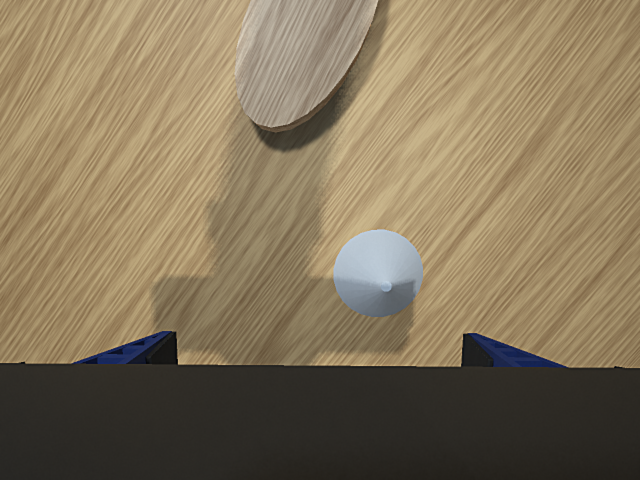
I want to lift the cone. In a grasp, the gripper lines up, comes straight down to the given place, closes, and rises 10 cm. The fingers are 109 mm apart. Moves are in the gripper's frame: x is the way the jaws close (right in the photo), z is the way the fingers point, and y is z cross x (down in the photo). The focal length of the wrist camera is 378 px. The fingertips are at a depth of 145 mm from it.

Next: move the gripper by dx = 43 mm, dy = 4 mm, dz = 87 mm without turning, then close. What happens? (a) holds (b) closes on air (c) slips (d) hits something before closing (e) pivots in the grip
c

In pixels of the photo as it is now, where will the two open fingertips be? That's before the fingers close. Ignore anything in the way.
(300, 294) and (478, 295)

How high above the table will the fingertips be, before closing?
18 mm

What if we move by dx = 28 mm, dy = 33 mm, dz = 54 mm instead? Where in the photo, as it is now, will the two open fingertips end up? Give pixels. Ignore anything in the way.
(270, 364) and (472, 365)

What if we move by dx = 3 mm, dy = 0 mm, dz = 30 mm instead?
(208, 320) and (443, 321)

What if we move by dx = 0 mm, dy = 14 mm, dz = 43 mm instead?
(210, 337) and (427, 339)
